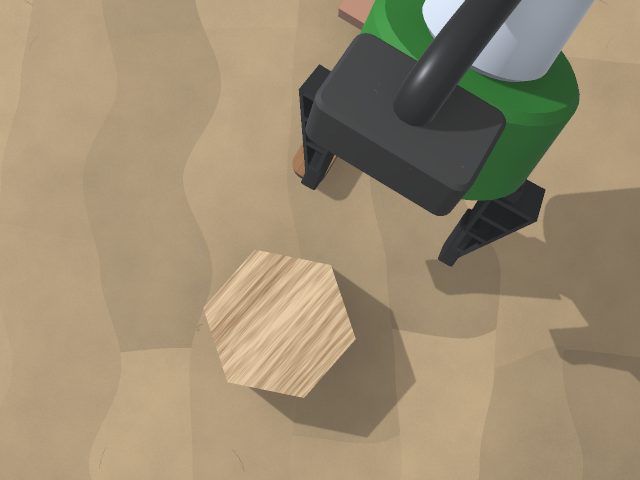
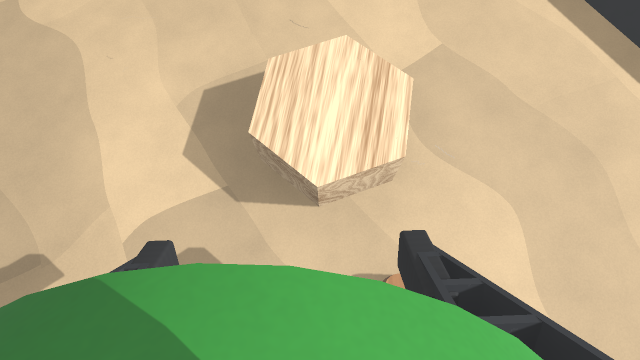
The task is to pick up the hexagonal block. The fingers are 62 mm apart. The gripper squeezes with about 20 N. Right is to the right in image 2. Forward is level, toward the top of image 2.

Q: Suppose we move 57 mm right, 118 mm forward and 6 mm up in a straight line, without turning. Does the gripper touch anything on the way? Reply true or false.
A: false
